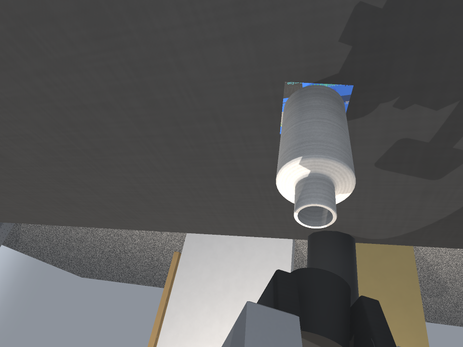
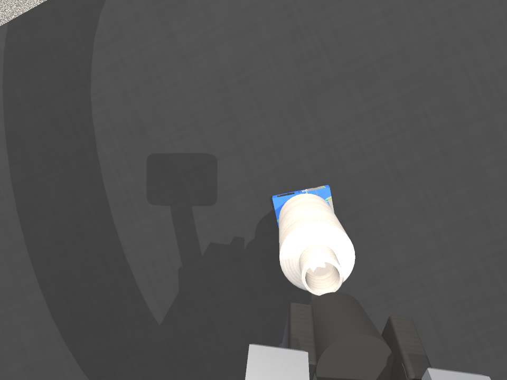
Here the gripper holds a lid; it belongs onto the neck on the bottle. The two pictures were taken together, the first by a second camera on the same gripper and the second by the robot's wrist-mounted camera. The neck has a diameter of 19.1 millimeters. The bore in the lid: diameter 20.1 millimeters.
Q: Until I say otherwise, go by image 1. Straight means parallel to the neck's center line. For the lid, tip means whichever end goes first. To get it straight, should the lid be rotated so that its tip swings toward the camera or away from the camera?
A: Toward the camera
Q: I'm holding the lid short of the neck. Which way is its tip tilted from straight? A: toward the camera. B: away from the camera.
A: B
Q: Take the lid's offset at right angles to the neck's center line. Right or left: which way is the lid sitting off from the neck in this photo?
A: right
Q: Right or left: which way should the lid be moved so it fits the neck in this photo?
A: left
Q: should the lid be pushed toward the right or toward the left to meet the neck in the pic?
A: toward the left
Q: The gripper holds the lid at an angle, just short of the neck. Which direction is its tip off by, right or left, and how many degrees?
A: Right, 7 degrees
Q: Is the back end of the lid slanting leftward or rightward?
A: It slants leftward.
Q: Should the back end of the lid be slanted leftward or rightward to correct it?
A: It should be slanted rightward.
